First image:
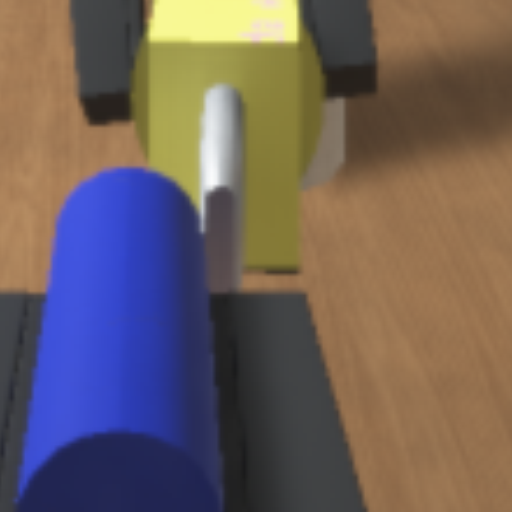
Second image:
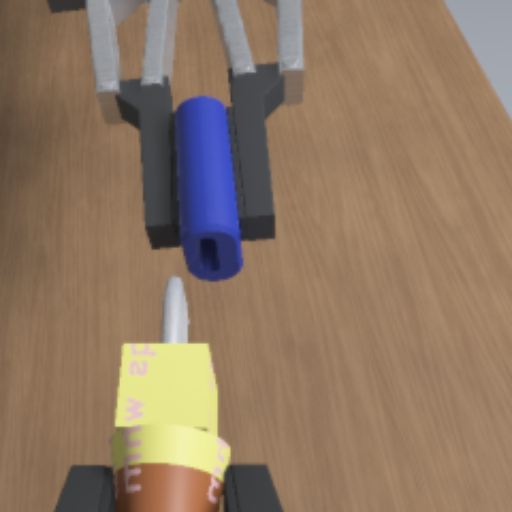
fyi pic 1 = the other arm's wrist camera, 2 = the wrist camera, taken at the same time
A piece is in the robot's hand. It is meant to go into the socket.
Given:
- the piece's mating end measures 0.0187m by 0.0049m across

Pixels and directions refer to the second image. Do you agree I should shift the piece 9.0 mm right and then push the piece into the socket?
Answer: No. Swing the piece's back end 4° right, pivoting on its tip. Then make that move, and guide it straight in.
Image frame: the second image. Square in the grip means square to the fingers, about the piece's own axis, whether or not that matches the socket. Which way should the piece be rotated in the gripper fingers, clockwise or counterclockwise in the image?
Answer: Clockwise
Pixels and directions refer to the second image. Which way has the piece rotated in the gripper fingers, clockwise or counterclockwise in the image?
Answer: Counterclockwise
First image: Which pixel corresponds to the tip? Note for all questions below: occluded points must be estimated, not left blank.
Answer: (220, 243)
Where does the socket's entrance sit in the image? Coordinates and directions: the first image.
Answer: (139, 291)
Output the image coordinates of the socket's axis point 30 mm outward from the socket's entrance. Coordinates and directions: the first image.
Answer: (141, 166)
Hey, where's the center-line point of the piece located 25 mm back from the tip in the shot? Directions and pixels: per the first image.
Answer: (225, 142)
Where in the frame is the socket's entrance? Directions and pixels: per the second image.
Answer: (208, 255)
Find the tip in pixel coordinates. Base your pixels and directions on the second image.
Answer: (176, 288)
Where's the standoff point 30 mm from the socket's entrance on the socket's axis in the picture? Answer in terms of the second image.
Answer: (217, 367)
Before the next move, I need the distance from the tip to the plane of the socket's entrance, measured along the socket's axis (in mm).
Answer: 9.2
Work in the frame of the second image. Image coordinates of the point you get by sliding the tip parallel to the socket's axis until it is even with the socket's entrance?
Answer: (175, 257)
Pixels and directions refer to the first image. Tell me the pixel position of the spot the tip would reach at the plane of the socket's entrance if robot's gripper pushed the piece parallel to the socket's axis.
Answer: (223, 286)
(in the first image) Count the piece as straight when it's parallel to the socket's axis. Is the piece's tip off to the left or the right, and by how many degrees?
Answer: The left, 4°
